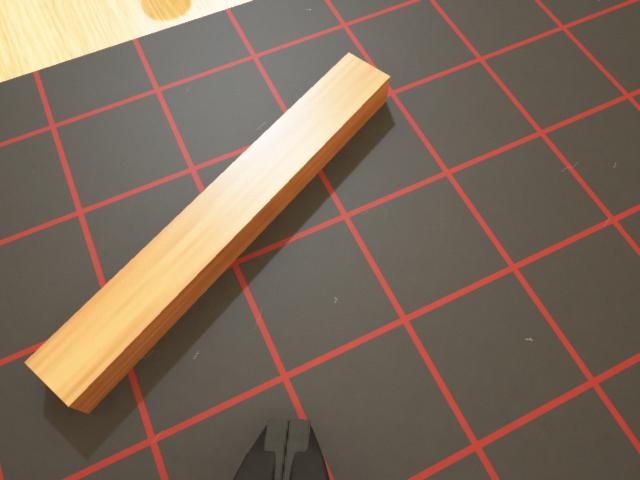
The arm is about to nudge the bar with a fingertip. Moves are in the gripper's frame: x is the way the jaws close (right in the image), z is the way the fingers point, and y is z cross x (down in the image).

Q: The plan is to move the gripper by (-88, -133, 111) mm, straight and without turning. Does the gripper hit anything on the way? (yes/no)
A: yes

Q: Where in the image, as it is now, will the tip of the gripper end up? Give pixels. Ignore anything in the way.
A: (111, 15)

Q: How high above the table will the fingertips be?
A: 13 mm

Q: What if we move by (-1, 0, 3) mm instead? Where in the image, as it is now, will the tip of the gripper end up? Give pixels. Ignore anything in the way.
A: (286, 427)
